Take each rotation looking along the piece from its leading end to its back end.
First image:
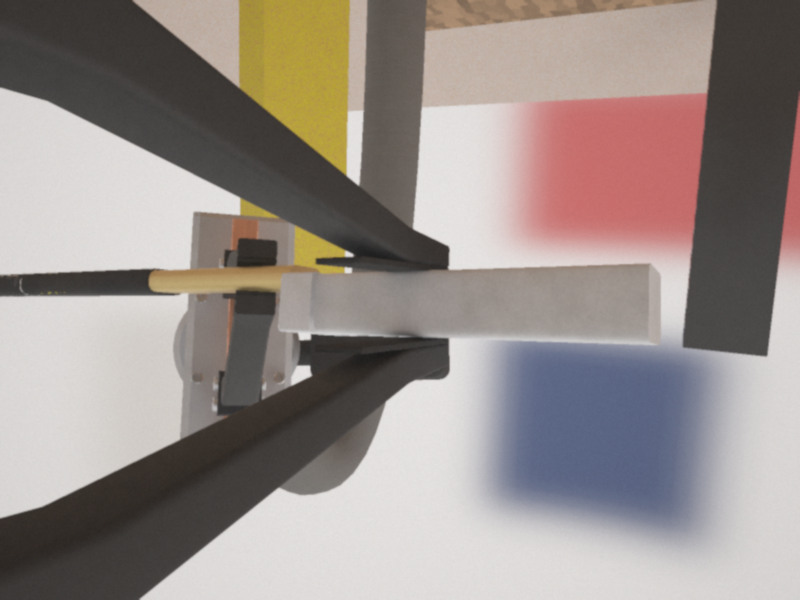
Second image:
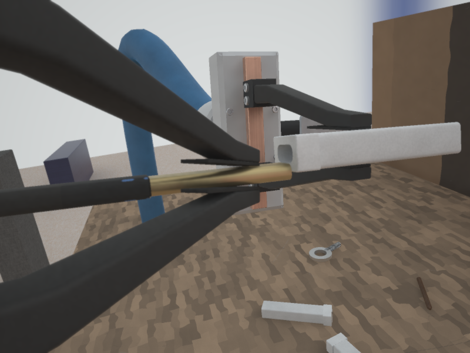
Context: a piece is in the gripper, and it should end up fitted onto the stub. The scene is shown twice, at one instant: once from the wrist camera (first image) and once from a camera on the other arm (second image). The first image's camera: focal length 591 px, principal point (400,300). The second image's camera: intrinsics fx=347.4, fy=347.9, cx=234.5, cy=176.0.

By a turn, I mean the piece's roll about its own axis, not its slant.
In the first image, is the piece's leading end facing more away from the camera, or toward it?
Away
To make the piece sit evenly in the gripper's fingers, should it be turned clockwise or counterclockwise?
Clockwise
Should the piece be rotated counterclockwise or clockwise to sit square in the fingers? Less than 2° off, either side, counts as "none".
Clockwise
